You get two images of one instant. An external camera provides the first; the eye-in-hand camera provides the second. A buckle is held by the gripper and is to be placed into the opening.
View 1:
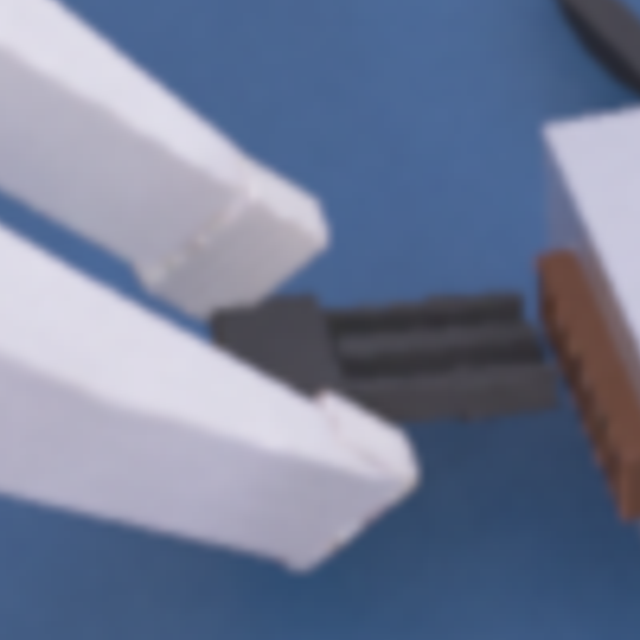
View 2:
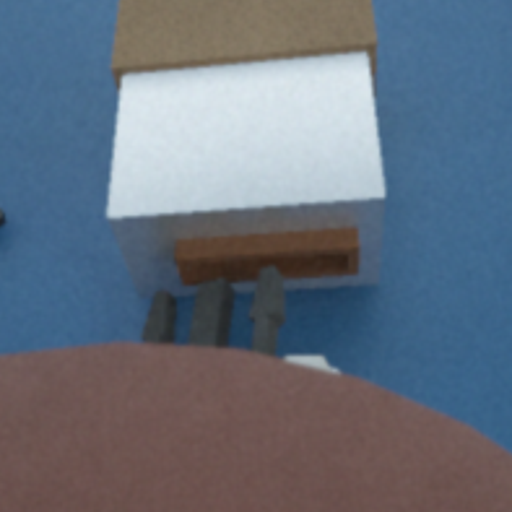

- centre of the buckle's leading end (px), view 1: (539, 348)
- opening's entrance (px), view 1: (578, 385)
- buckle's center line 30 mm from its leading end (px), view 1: (307, 369)
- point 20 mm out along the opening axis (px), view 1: (425, 416)
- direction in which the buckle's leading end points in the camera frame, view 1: [0.96, -0.10, 0.26]
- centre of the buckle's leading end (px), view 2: (217, 285)
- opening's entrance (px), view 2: (267, 267)
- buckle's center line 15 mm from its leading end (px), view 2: (208, 340)
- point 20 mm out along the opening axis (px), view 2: (269, 344)
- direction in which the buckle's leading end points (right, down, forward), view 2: [0.12, -0.83, 0.55]
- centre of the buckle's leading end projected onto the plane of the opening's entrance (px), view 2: (217, 278)
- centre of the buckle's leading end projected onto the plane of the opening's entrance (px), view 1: (553, 345)

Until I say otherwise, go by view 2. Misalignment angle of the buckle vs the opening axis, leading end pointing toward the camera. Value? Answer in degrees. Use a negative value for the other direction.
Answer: -1

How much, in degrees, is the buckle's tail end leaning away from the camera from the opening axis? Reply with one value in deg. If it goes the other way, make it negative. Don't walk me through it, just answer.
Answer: -1

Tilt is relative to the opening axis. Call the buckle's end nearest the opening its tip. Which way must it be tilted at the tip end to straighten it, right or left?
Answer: left

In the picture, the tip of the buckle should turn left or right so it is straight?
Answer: left

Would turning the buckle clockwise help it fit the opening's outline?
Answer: Yes.

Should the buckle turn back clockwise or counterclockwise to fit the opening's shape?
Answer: clockwise

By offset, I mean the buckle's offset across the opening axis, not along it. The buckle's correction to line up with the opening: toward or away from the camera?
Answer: Toward

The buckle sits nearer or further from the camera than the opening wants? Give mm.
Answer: Further, 4 mm.

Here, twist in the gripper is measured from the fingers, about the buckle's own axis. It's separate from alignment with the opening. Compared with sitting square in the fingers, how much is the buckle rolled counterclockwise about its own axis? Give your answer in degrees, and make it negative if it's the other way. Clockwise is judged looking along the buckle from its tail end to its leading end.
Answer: 27

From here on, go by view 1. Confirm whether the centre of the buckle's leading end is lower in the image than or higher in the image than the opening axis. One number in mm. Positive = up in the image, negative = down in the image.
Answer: 6

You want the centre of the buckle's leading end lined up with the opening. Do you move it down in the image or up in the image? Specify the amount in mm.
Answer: down, 6 mm
